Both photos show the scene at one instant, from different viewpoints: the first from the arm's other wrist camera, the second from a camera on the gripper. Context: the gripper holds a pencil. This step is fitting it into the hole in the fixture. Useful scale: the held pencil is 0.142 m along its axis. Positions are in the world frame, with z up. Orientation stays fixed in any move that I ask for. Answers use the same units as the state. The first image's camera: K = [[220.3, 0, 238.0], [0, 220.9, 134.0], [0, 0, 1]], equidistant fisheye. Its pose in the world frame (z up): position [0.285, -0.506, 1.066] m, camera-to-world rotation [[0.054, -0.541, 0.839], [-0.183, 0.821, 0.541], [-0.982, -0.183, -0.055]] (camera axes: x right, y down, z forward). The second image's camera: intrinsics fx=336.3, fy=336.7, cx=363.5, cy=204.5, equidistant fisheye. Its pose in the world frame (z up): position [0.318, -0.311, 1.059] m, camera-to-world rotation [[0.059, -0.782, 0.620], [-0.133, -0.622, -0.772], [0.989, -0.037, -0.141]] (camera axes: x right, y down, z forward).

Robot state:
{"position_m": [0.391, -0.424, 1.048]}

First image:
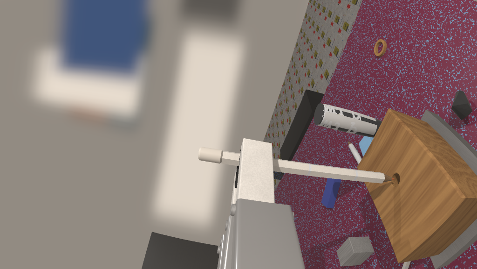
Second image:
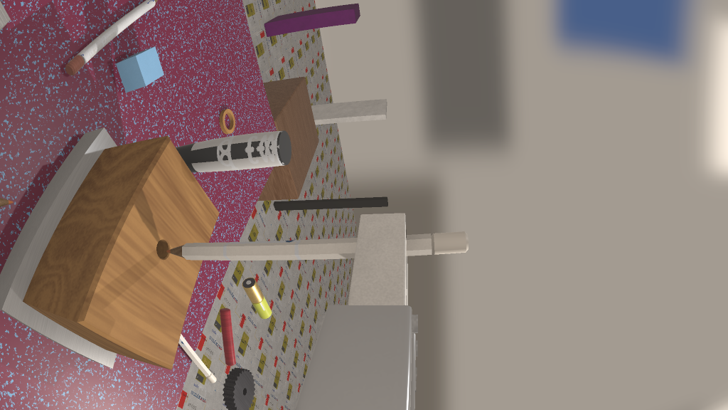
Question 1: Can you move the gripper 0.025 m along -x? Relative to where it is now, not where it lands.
[-0.025, 0.000, 0.000]

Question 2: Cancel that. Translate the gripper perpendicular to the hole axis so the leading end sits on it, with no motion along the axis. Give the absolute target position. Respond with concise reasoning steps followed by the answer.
Now at [0.391, -0.424, 1.048]
Move by [0.001, 0.001, 0.000]
x: 0.391 + 0.001 = 0.392
y: -0.424 + 0.001 = -0.423
z: 1.048 + 0.000 = 1.048
Final answer: [0.392, -0.423, 1.048]
